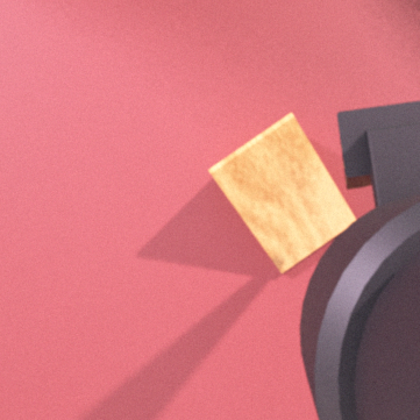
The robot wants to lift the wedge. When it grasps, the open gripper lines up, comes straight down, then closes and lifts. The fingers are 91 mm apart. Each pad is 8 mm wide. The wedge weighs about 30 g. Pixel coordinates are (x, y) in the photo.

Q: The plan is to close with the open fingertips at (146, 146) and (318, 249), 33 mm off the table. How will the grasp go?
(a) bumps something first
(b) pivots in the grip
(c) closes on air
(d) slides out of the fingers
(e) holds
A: c
